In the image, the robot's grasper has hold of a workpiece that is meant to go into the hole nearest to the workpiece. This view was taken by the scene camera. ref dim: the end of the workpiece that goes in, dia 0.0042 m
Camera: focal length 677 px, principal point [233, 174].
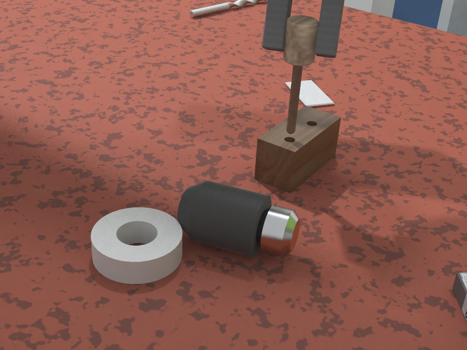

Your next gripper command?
It's lined up and straight, so guide it straight in.
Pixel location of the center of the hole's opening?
[289, 139]
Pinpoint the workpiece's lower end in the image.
[290, 133]
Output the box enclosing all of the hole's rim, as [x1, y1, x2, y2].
[284, 136, 295, 142]
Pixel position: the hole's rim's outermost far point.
[290, 137]
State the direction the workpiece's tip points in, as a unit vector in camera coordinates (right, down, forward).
[-0.05, 0.85, 0.53]
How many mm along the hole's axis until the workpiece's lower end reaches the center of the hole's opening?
3.1 mm
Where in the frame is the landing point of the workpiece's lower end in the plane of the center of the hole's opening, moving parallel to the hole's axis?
[289, 139]
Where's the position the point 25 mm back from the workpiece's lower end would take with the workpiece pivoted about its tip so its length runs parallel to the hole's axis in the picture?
[295, 83]
